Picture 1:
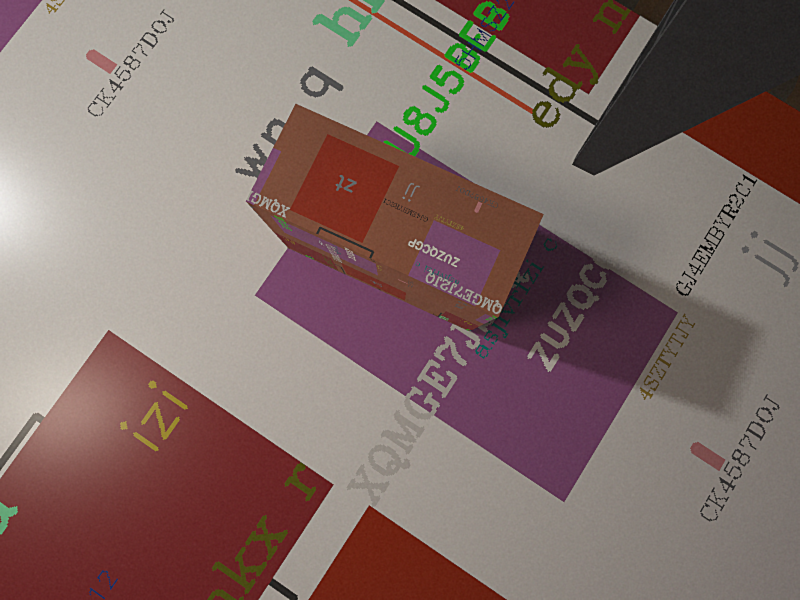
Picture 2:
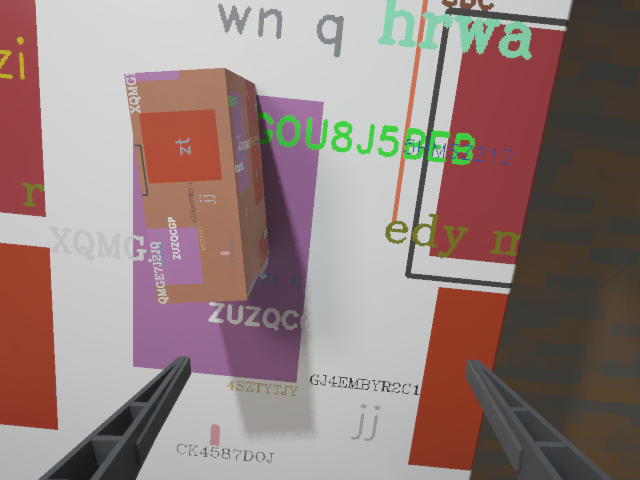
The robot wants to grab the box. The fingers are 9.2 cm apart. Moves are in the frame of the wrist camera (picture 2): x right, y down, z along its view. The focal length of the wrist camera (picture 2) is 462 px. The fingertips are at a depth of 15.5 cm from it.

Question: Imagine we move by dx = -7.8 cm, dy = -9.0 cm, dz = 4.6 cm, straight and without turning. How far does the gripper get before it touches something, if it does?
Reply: All the way
